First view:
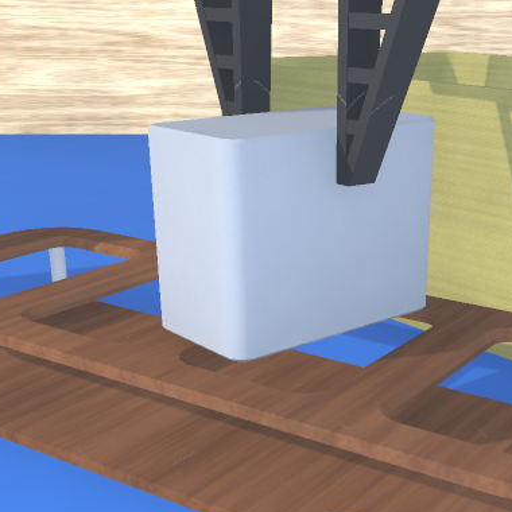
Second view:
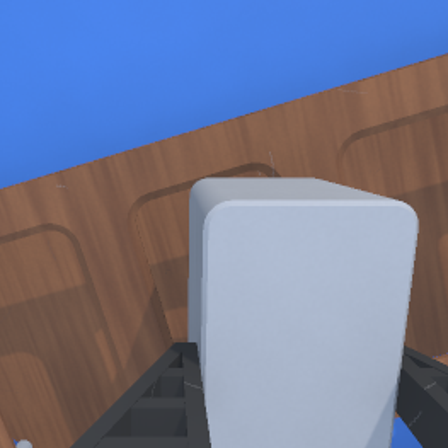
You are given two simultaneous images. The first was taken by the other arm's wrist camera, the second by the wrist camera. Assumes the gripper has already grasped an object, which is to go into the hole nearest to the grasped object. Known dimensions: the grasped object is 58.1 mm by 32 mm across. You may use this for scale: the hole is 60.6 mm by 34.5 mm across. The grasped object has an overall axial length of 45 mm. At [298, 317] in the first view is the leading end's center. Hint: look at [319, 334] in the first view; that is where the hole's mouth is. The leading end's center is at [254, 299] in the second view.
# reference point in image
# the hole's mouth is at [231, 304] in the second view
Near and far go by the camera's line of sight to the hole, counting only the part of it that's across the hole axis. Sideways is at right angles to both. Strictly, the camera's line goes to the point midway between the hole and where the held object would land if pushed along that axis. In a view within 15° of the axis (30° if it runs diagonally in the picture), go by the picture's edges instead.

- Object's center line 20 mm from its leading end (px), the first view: [297, 233]
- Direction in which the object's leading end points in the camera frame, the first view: [0.00, 0.91, 0.41]
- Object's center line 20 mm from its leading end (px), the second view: [270, 328]
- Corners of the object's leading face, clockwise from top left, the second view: [192, 181], [326, 180], [309, 404], [190, 405]
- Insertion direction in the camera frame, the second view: [0.00, -0.27, 0.96]
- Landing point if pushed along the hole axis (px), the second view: [252, 295]
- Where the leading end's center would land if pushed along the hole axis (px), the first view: [298, 331]

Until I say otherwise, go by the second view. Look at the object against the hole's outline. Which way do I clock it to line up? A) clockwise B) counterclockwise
B

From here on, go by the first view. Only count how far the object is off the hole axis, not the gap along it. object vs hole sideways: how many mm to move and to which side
5.0 mm, right
